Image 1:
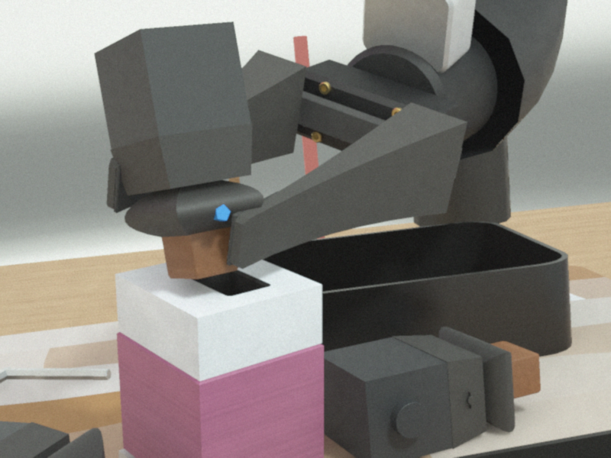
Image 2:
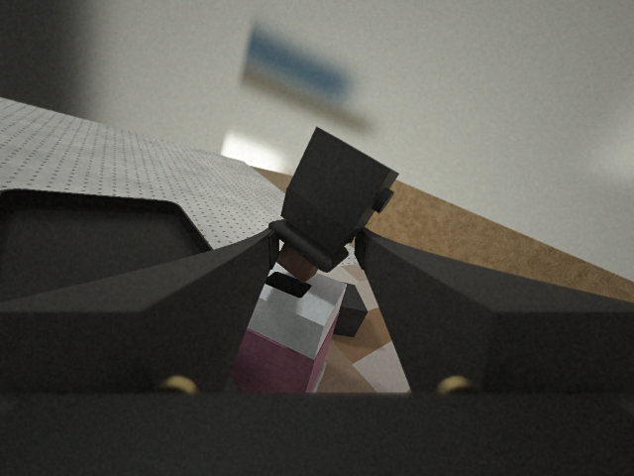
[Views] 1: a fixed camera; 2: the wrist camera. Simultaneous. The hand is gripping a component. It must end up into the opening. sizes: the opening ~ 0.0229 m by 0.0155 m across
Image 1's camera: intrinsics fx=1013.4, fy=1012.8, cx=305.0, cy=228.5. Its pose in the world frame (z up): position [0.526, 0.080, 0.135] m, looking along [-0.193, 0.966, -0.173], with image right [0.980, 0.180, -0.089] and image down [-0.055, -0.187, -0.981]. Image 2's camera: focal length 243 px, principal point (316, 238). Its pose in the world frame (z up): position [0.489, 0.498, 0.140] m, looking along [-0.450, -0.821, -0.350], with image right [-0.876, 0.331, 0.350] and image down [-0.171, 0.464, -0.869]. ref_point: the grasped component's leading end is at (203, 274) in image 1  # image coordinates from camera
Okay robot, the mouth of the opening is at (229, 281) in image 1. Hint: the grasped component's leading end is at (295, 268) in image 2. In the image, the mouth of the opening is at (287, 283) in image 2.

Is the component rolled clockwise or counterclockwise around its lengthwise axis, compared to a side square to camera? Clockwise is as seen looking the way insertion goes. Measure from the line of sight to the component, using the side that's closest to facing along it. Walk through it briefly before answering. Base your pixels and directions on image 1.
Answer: Across its tip, its midline runs from (183, 278) to (223, 269)
Square to the camera, that would run from (181, 278) to (225, 270)
So it's rolled about 25° counterclockwise
Answer: Counterclockwise
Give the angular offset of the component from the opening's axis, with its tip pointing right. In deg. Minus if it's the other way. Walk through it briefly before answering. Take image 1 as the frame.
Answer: Tip at (203, 274)
50 mm back along its center line: (175, 118)
If it were straight, that would be at (198, 118)
The difference has a component of 23.1 px left
At about 3.26 px/mm, that's 23.1 / 3.26 = 7.1 mm
Its back end leans asin(7.1 / 50) = 8° that way, so its tip points right
Answer: 8
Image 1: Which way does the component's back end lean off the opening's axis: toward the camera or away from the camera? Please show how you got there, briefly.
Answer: If it were straight, the component would be seen about 71° from end-on
It's seen about 85° from end-on
Its back end leans 85 - 71 = 14° away from the camera, so its tip points toward the camera
Answer: Away
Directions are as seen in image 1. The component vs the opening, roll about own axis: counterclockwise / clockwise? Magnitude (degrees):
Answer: Clockwise, 5°
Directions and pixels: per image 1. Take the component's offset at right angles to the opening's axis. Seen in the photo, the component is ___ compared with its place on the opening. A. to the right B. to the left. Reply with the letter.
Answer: B
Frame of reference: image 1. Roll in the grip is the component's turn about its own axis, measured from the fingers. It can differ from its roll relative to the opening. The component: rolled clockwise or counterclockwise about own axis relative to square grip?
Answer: Clockwise
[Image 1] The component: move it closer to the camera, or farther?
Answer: Farther
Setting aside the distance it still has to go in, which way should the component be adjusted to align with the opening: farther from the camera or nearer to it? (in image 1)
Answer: Farther
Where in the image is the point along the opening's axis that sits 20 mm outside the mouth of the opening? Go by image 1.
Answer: (227, 222)
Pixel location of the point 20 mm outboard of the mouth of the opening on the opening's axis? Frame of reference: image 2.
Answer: (294, 251)
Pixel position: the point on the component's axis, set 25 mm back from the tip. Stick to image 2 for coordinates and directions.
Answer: (313, 235)
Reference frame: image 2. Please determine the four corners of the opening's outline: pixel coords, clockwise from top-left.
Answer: (262, 282), (276, 271), (310, 285), (300, 297)
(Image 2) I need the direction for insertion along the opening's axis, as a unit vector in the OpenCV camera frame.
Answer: [-0.22, 0.92, 0.32]
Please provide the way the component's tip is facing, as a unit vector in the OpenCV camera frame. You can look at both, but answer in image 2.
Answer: [-0.46, 0.80, 0.38]
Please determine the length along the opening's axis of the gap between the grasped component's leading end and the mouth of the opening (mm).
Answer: 5.0 mm
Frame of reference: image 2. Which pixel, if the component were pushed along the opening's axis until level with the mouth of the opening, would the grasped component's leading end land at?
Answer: (293, 275)
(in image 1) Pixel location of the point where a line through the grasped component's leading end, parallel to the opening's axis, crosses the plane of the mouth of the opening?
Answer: (203, 289)
